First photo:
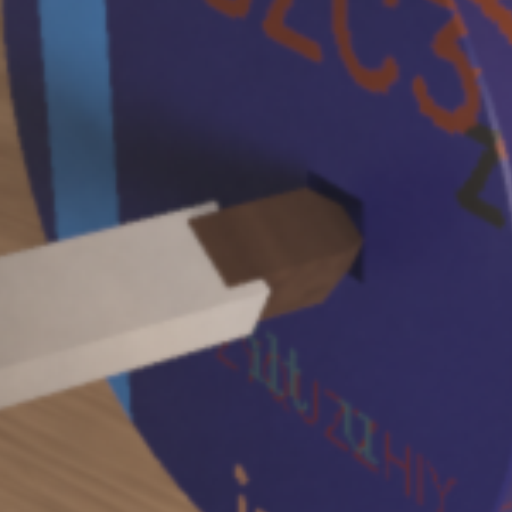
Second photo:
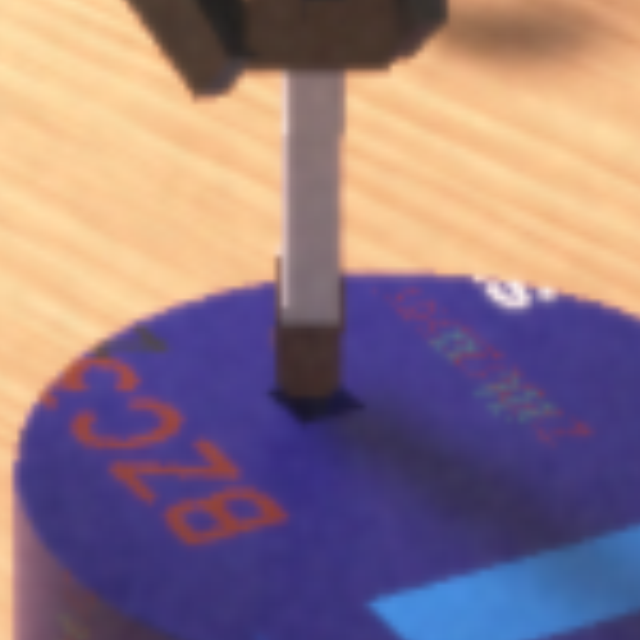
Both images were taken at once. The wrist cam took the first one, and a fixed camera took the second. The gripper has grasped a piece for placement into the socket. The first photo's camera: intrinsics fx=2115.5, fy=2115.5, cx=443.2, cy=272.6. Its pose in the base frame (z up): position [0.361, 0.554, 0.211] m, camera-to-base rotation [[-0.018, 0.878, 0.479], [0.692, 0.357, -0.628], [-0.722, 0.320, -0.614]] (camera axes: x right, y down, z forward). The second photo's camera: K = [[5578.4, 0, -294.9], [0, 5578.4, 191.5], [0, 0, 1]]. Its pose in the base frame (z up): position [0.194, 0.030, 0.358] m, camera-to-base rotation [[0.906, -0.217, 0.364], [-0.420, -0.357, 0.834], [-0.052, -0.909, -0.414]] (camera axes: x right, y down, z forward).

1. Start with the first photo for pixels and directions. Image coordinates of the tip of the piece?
(345, 236)
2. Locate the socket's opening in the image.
(335, 226)
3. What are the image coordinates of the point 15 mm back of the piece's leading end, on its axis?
(176, 283)
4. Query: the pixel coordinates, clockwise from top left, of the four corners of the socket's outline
(307, 168), (363, 201), (363, 283), (308, 249)
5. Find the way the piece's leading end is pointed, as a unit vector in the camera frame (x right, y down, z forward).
[0.80, -0.24, 0.55]
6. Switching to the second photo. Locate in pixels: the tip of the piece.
(307, 388)
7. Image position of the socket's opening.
(315, 399)
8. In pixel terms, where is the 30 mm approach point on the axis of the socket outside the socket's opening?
(326, 122)
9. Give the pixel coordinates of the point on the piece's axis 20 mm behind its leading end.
(311, 211)
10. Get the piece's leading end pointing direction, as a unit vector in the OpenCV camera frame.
[0.04, 0.85, 0.53]
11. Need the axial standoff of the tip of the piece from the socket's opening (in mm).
0 mm
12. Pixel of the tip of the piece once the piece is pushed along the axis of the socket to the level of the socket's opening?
(307, 390)
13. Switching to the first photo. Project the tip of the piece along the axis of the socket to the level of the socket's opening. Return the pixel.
(348, 235)
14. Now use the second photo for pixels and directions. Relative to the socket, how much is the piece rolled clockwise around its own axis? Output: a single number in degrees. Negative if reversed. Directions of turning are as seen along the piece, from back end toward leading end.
+28.0
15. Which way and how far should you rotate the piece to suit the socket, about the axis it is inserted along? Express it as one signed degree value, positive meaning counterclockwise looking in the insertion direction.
+28.0°
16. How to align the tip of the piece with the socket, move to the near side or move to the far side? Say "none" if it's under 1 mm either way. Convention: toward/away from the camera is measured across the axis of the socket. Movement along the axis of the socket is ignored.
near side
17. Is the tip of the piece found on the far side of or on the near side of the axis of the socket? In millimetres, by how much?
far side, 2 mm
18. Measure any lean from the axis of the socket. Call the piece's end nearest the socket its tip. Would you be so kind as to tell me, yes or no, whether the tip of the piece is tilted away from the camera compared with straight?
Yes
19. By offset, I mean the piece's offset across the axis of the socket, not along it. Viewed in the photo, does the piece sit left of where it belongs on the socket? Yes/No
Yes
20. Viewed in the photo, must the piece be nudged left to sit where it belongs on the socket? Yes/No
No
